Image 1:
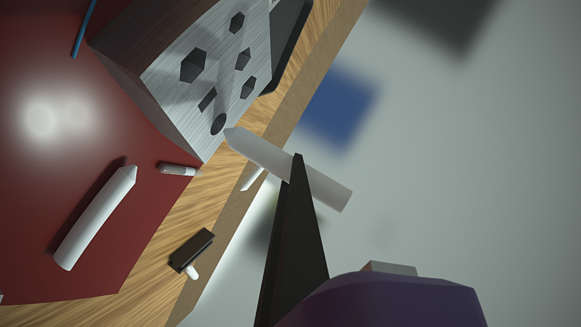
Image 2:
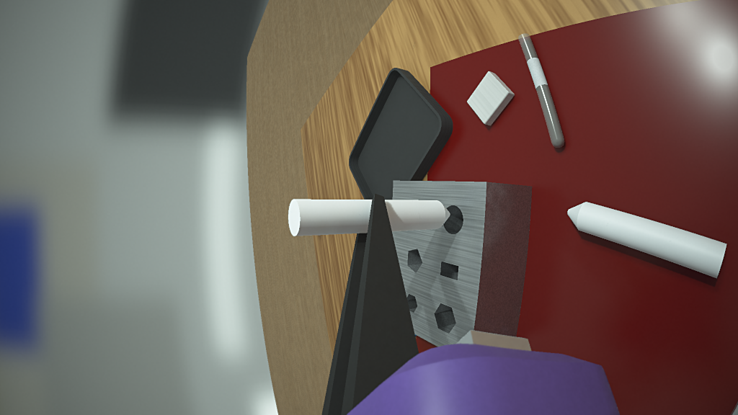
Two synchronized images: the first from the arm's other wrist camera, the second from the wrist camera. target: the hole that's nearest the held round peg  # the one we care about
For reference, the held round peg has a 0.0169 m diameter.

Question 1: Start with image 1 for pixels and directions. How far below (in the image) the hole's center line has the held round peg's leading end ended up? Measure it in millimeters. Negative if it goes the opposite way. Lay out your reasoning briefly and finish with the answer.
Tip at (224, 130), hole at (218, 124)
Gap along the axis ≈ 5.0 mm
Pushed straight in, it lands at (219, 127)
Its miss has a component of 2.3 px toward the bottom of the picture
Scale that way ≈ 1.43 px/mm
Offset = 2.3 / 1.43 = 1.6 mm
=> 1.6
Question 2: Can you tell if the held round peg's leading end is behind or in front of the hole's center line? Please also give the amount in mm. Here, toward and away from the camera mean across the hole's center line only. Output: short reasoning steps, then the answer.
Image 1: tip at (224, 130), hole at (218, 124)
Image 2: tip at (448, 214), hole at (452, 219)
Let g be the gap along the axis, d the offset away from image 1's camera, and s the offset downward in image 1
s ≈ 1.6 mm
In image 1 it looks 5.9 mm out along the axis: 0.9 g + 0.43 d = 5.9
In image 2 it looks -3.4 mm across the axis (down is positive): -0.99 d - 0.16 s = -3.4
Solving: g = 5.0 mm, d = 3.2 mm
=> Behind, 3.2 mm
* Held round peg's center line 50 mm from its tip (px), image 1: (285, 166)
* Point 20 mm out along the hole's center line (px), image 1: (241, 138)
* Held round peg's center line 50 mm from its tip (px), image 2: (378, 216)
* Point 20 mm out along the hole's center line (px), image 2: (428, 220)
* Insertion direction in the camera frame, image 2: [0.85, 0.00, 0.52]
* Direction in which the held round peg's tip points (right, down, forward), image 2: [0.86, -0.01, 0.51]
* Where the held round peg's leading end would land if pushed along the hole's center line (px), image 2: (453, 214)
